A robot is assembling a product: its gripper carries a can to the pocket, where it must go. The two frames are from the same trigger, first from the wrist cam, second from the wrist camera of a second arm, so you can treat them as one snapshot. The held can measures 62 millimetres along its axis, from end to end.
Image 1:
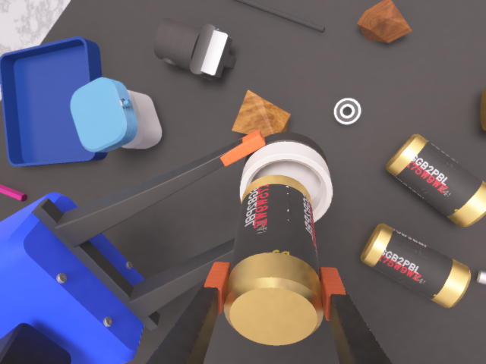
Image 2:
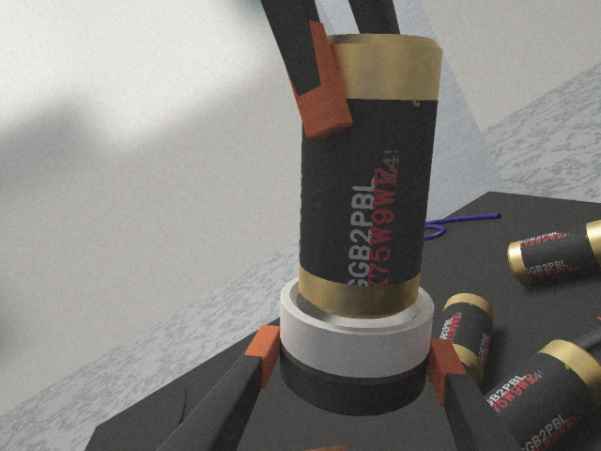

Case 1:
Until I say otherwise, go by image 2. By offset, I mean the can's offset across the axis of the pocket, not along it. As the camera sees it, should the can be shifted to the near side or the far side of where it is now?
the far side
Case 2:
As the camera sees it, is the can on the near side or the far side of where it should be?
the near side
